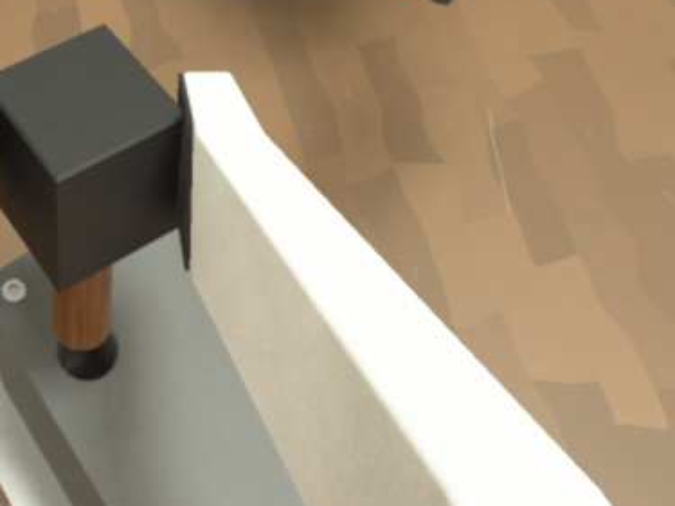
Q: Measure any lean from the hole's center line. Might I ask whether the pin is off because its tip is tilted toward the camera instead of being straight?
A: Yes
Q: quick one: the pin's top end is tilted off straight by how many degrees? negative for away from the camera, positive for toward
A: -9°
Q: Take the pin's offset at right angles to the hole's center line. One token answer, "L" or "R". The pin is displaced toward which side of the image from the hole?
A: L
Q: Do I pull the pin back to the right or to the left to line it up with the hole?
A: right
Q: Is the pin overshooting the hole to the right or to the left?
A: left
